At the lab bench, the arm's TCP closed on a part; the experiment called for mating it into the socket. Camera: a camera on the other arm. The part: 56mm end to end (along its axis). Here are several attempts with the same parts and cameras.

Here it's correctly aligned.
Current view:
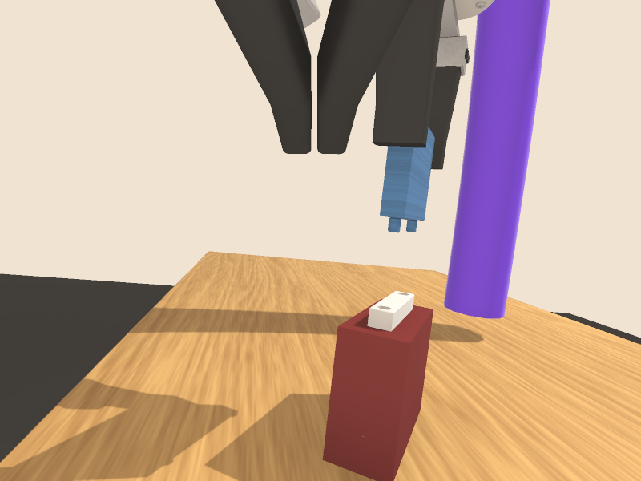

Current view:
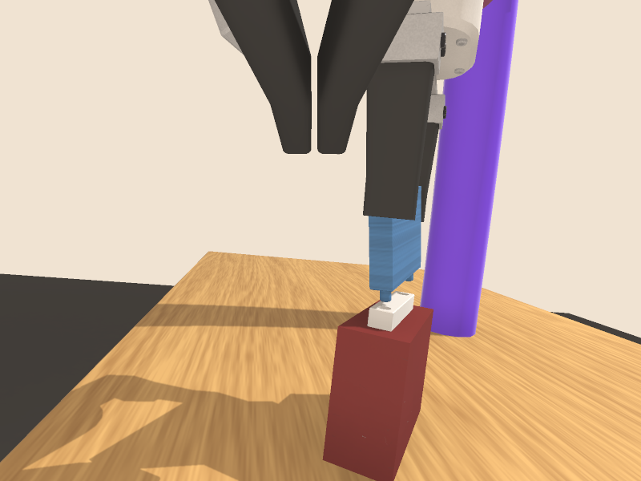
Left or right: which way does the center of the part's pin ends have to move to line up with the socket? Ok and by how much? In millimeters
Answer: 1.1 mm left
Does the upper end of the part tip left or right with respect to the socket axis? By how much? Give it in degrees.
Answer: 6.9° left
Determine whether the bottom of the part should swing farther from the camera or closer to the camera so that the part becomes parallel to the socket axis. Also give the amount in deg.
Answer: 5.4° closer
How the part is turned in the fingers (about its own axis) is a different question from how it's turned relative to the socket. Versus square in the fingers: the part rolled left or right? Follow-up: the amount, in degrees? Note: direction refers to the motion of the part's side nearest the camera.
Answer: 8.9° left
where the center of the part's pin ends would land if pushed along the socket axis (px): [397, 298]
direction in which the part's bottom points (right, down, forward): [0.03, 0.99, 0.14]

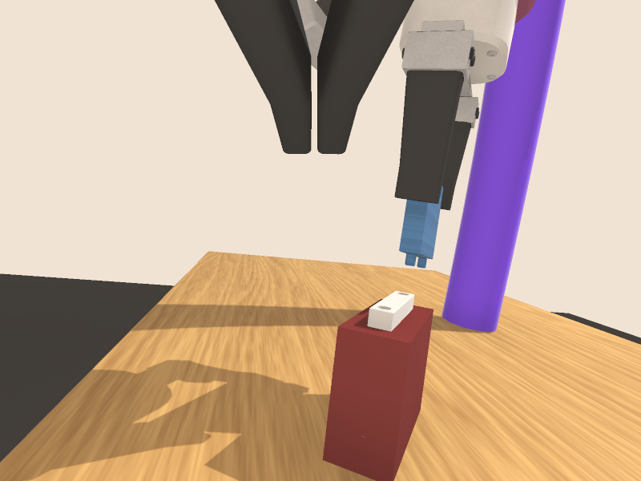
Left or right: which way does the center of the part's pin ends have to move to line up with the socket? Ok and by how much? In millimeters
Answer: 9.4 mm left
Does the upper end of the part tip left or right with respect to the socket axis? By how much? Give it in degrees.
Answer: 1.4° right
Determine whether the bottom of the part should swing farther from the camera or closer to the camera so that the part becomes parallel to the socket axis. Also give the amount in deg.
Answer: 6.5° farther
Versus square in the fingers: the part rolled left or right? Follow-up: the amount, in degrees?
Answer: 0.0°
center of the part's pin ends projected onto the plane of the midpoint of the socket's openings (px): [412, 291]
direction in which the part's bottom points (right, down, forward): [-0.16, 0.99, -0.03]

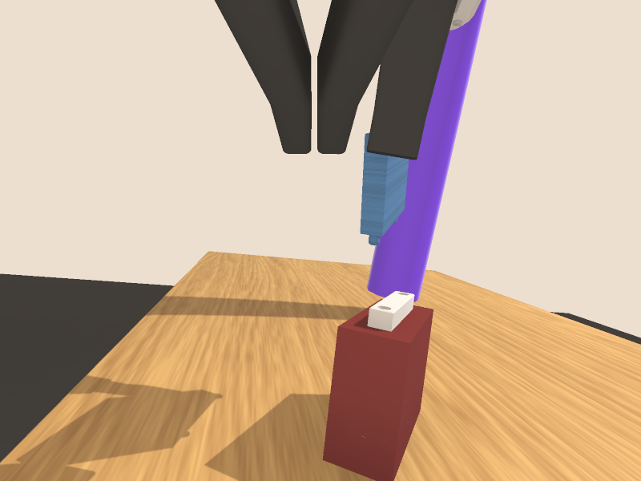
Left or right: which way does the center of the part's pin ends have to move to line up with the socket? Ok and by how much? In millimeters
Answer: 10.3 mm right
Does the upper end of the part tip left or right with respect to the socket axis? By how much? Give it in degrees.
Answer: 2.4° left
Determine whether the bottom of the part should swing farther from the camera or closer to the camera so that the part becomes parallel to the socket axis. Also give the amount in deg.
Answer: 15.7° closer
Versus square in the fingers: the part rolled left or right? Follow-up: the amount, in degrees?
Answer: 13.5° left
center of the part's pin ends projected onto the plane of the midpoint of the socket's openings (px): [376, 291]
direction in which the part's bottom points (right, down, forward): [-0.01, 0.94, 0.33]
